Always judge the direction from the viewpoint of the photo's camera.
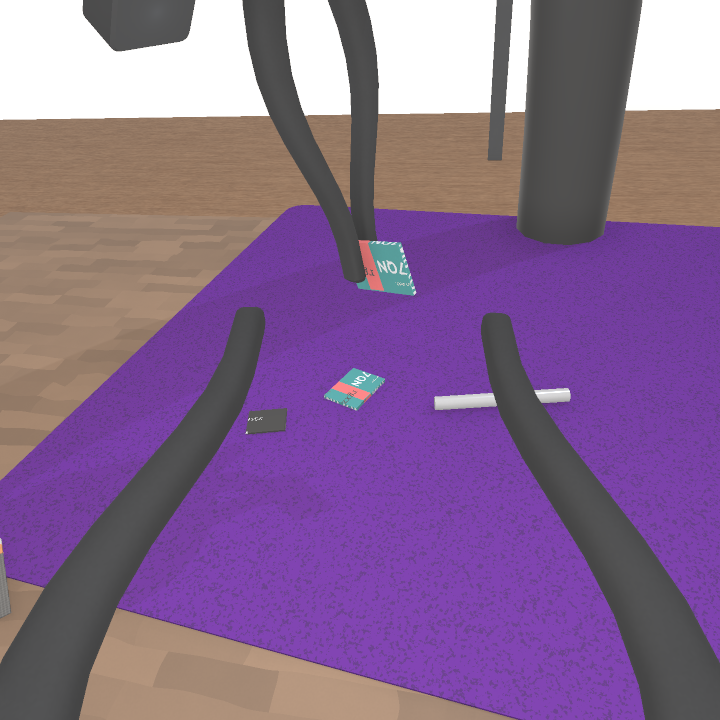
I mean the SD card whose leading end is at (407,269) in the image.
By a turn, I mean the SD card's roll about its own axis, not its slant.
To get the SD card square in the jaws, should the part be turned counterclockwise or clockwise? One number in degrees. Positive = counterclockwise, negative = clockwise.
-9

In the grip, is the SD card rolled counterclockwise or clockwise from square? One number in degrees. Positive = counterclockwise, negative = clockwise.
+9
